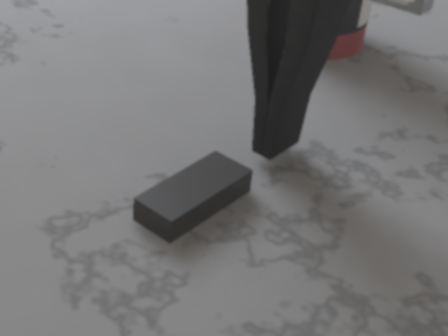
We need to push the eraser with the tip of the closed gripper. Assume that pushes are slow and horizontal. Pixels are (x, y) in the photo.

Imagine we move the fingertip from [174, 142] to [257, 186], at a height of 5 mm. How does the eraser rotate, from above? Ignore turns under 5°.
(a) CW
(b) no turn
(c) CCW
a
